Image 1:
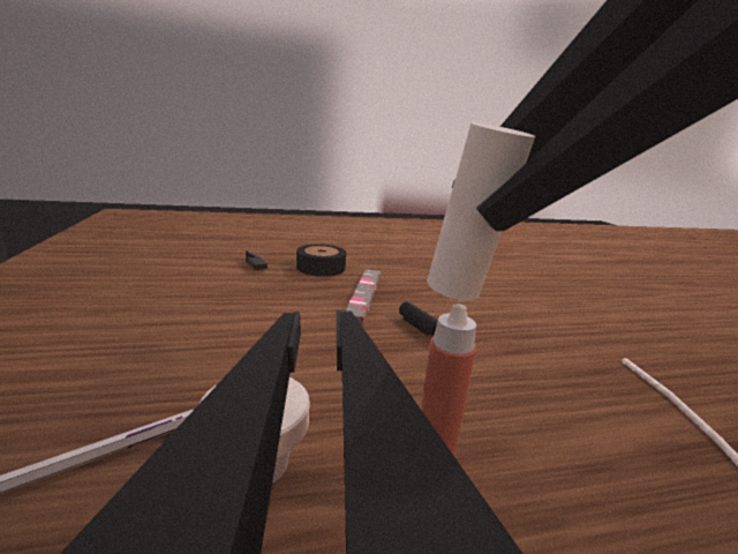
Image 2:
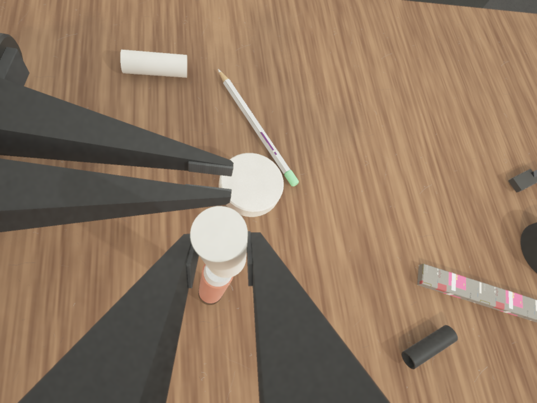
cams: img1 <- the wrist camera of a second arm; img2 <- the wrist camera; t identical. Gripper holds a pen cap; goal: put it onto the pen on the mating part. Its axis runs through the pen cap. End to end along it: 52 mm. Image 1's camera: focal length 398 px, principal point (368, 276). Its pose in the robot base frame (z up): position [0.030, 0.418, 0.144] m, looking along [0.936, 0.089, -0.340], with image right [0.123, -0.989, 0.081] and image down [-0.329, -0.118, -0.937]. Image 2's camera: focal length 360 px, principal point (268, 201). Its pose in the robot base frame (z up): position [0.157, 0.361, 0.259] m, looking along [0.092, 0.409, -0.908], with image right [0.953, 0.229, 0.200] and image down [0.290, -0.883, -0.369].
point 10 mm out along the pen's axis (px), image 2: (222, 261)
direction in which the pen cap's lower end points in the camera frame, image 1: [-0.18, 0.88, 0.45]
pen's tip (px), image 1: (459, 306)
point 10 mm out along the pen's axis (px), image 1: (464, 279)
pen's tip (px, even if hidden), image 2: (220, 266)
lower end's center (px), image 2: (226, 257)
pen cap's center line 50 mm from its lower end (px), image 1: (500, 136)
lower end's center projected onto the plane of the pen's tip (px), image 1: (450, 304)

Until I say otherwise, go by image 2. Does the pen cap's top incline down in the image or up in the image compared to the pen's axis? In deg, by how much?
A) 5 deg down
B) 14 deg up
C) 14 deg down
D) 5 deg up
A

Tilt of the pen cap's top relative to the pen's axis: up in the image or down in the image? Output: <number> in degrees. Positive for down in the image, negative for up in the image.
+5
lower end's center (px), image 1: (453, 287)
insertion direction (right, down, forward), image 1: [-0.08, 0.94, 0.34]
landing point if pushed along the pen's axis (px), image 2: (224, 260)

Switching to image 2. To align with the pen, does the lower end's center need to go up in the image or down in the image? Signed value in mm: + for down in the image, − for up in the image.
+2.7

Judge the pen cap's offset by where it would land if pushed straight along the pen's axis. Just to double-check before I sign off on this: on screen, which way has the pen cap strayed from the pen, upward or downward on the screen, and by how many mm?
Upward, 2.7 mm
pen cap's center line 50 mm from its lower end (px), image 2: (219, 234)

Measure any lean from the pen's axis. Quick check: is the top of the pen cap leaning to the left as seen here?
Yes.

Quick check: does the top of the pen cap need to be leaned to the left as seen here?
No.

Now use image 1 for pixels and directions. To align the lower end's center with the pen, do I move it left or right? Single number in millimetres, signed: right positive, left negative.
+3.3

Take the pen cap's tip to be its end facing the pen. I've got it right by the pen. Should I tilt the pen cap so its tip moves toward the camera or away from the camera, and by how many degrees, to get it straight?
Tip toward the camera, 5°

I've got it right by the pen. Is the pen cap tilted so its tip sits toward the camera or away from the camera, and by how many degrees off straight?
Tip away from the camera, 5°
